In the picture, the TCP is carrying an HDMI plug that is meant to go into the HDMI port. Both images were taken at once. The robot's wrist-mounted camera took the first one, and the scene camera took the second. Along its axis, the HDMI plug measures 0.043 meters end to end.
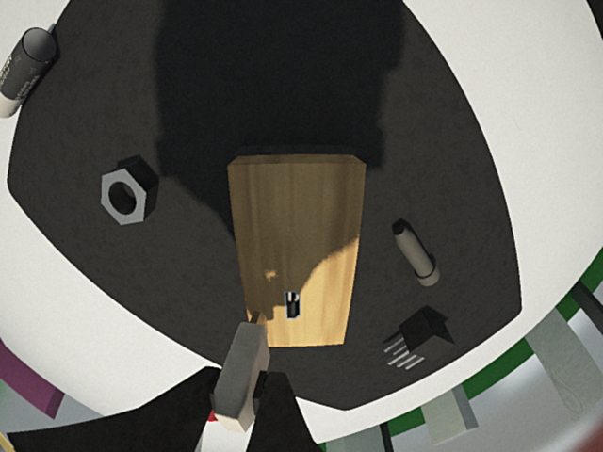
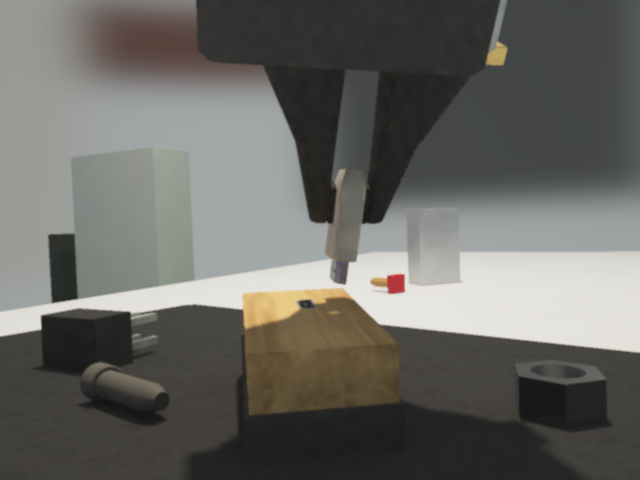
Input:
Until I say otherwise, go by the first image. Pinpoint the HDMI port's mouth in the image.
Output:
(293, 305)

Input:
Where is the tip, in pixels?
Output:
(261, 323)

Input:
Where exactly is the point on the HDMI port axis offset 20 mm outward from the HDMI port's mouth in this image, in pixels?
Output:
(294, 344)

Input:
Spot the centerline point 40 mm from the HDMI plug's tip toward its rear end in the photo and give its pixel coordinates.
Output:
(232, 416)

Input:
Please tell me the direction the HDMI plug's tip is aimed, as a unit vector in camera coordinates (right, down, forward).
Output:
[0.10, -0.43, 0.90]

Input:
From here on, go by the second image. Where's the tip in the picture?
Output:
(337, 281)

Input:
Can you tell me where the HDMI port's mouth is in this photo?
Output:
(306, 304)

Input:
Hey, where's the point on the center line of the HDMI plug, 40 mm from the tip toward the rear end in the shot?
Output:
(350, 177)

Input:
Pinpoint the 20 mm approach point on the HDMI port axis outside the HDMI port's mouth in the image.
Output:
(304, 251)

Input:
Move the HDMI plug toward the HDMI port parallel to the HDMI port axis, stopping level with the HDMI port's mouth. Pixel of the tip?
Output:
(337, 300)

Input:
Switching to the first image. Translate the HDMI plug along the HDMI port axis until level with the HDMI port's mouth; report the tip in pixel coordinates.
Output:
(262, 309)

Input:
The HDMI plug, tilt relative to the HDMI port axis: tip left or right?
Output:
Right

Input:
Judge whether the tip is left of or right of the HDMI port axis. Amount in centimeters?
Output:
Left, 1.23 cm

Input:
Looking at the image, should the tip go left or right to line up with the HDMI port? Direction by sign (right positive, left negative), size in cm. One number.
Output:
1.23

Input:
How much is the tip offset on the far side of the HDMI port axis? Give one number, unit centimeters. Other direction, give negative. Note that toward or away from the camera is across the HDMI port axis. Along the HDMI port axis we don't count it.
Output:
0.33

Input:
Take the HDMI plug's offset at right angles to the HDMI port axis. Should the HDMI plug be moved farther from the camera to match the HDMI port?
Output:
No

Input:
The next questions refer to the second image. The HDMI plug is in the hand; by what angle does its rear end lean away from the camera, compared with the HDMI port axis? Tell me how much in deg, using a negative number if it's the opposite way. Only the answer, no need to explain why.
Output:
1

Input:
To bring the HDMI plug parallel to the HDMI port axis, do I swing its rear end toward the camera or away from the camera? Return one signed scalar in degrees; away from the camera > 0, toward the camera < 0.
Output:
-1
